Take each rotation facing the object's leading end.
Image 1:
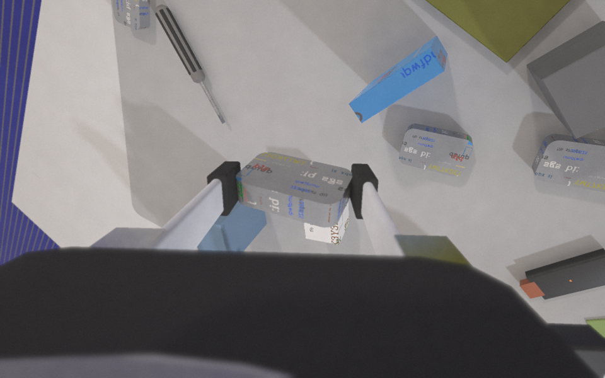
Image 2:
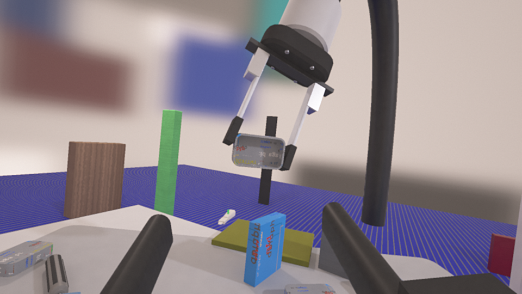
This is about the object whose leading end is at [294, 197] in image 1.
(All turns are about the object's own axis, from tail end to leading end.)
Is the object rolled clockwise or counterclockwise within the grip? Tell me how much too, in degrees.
counterclockwise, 20°
